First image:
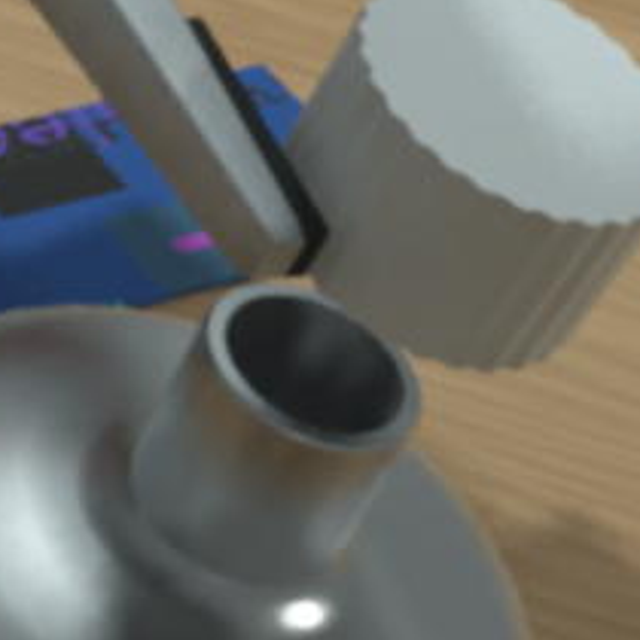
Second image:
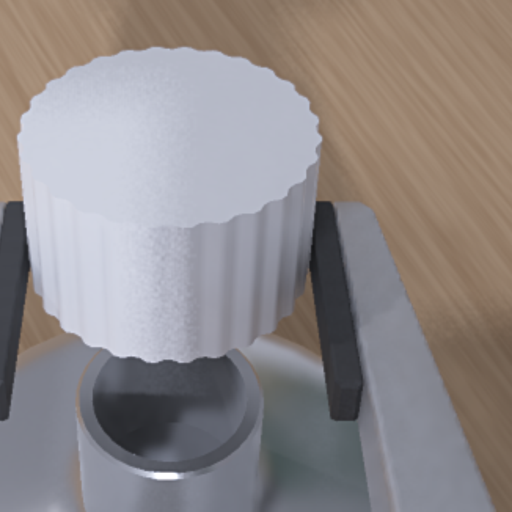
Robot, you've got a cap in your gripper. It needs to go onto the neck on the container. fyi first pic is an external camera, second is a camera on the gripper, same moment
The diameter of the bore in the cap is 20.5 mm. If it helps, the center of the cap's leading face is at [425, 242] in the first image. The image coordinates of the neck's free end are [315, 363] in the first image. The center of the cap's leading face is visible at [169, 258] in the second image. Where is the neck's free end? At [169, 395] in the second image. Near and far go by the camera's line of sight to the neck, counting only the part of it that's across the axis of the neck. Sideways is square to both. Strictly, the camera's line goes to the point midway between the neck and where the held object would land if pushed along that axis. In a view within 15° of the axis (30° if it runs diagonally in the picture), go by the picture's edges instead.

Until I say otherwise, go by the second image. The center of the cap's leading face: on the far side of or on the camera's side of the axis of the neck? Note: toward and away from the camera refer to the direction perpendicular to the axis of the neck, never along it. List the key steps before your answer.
The second image: leading end at [169, 258], neck at [169, 395]
The first image: leading end at [425, 242], neck at [315, 363]
Let g be the gap along the axis, d the offset away from the second image's camera, and s the offset to the right in the second image
s ≈ -0.1 mm
In the second image it looks 12.7 mm out along the axis: 0.6 g + 0.8 d = 12.7
In the first image it looks 11.9 mm out along the axis: 0.81 g - 0.39 d - 0.44 s = 11.9
Solving: g = 16.4 mm, d = 3.6 mm
So: Far side
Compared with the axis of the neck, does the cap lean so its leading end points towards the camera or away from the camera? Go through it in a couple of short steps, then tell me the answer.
If it were straight, the cap would be seen about 44° from end-on
It's seen about 47° from end-on
Its rear end leans 47 - 44 = 3° away from the camera, so its leading end points towards the camera
So: Towards
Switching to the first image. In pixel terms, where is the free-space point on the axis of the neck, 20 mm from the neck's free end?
[422, 174]
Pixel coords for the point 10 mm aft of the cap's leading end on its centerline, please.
[488, 147]
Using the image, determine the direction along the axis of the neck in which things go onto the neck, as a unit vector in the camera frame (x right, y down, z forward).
[-0.31, 0.61, 0.72]
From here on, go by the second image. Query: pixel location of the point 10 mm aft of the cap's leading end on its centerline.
[169, 176]
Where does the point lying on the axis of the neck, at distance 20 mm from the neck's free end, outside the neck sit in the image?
[170, 259]
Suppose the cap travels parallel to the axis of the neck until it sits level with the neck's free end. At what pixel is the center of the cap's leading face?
[168, 367]
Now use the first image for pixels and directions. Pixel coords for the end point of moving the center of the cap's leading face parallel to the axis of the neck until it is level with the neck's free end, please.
[336, 394]
